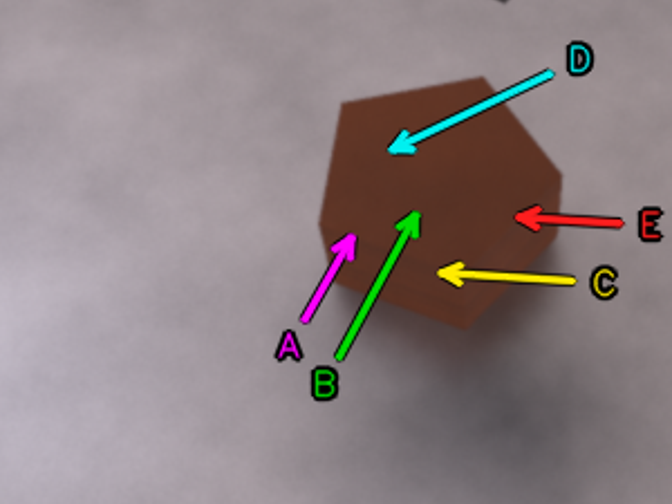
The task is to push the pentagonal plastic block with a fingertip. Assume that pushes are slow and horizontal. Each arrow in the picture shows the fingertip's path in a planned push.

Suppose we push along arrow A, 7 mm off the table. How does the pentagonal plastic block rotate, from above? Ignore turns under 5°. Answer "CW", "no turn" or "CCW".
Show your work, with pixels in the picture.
The push goes from (304, 319) to (351, 237).
In the picture, it goes mostly up.
The center of mass is at (436, 199). Projected to the push's height, it's at (437, 216).
The push's line passes left of the center of mass.
Pushing up, left of the center of mass, turns it clockwise.
Answer: CW
